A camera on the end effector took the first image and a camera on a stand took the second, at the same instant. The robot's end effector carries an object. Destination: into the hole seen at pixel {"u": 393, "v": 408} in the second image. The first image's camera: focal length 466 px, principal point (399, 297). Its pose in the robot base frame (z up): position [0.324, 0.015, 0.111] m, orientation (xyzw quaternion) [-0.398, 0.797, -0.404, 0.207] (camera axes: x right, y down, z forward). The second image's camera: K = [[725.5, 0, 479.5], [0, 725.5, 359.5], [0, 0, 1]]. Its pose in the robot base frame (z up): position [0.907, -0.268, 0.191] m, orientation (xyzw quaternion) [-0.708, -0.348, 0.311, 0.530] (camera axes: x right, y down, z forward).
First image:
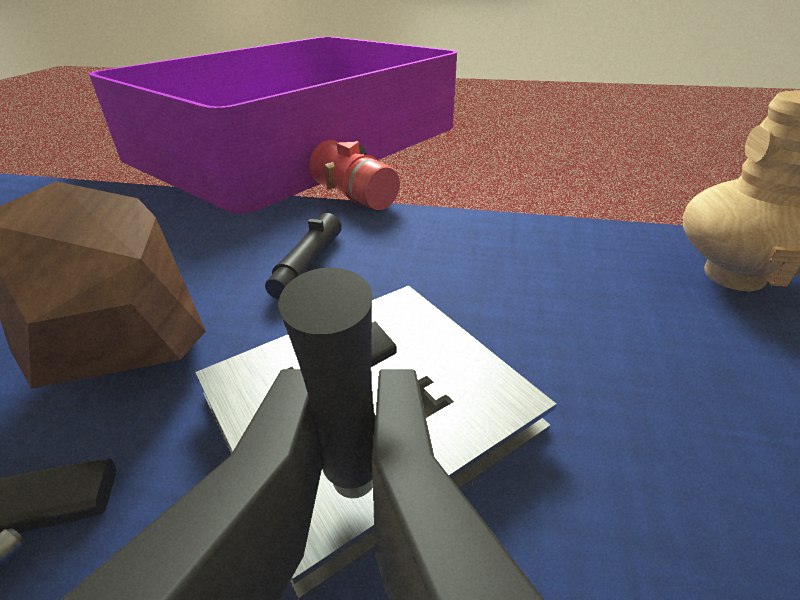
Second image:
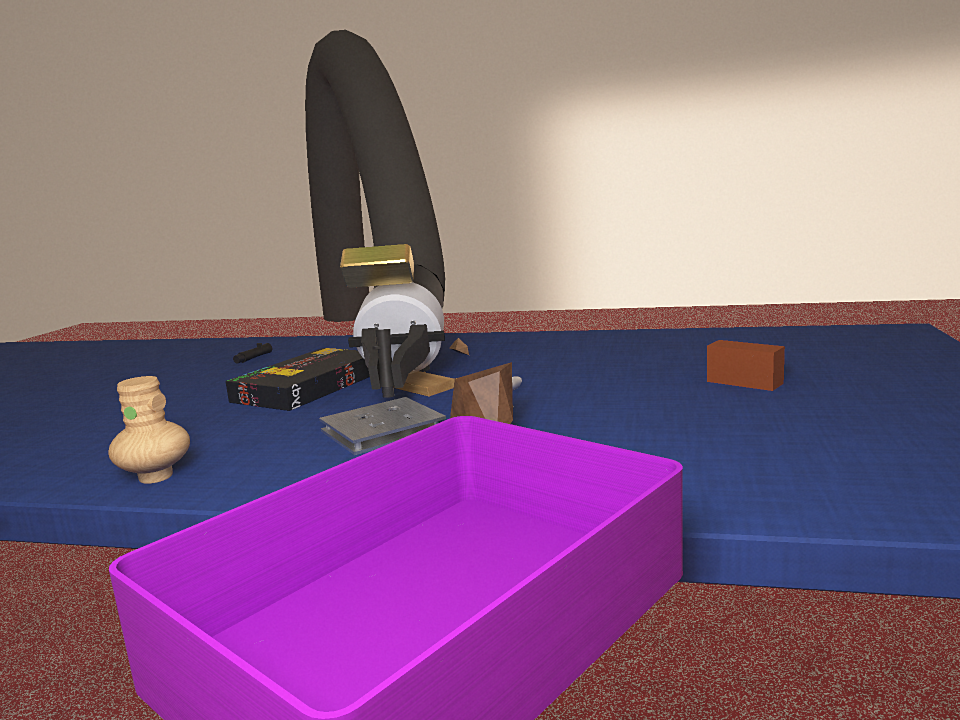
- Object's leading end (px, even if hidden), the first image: (354, 476)
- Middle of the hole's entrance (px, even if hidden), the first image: (338, 444)
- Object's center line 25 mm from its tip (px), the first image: (345, 418)
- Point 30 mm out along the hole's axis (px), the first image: (326, 356)
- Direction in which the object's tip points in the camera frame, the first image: [0.00, 0.70, 0.71]
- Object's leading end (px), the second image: (388, 396)
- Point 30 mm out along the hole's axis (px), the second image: (389, 373)
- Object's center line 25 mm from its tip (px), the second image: (386, 367)
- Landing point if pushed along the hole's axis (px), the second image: (389, 404)
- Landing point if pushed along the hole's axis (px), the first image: (356, 493)

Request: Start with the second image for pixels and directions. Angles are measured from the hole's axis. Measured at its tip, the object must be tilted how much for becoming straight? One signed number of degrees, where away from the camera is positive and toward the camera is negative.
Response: +9°

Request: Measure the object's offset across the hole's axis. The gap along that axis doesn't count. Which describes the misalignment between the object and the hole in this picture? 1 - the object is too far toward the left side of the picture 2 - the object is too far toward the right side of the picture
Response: 1

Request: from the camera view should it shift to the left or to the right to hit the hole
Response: to the right

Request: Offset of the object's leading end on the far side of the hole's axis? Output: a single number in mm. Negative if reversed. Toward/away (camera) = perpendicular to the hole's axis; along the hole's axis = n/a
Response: 14

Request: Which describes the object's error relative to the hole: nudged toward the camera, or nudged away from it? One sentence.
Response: It's nudged away from the camera.

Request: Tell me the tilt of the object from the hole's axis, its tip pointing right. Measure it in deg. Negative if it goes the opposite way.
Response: -1
